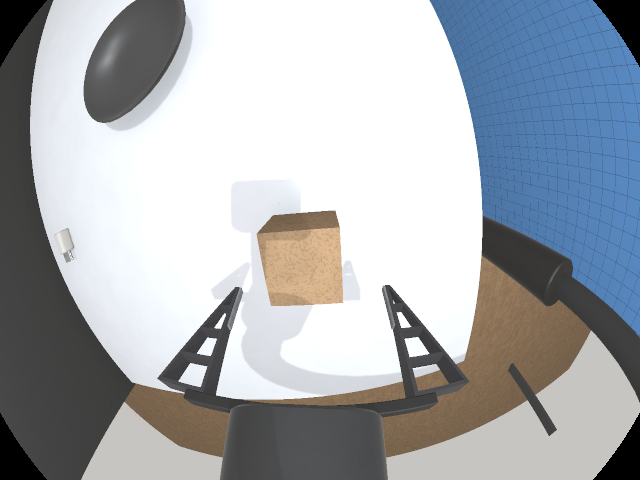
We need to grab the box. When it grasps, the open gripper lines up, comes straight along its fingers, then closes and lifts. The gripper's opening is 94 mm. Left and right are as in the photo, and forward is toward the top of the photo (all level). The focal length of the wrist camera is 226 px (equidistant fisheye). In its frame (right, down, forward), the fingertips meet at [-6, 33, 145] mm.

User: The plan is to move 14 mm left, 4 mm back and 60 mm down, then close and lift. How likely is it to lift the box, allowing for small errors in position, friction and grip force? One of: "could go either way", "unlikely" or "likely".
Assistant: likely

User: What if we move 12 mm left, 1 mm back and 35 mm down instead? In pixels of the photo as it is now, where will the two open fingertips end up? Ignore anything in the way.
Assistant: [242, 267] and [357, 266]

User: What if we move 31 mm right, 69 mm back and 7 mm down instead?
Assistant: [294, 354] and [402, 348]

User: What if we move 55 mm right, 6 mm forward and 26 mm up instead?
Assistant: [323, 308] and [472, 295]

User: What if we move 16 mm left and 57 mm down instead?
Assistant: [246, 256] and [349, 254]

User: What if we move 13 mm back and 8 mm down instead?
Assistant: [248, 298] and [377, 297]

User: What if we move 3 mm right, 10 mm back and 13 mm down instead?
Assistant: [253, 291] and [380, 289]

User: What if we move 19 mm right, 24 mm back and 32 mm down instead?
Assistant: [279, 295] and [391, 292]

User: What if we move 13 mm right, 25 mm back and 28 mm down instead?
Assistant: [271, 298] and [385, 295]
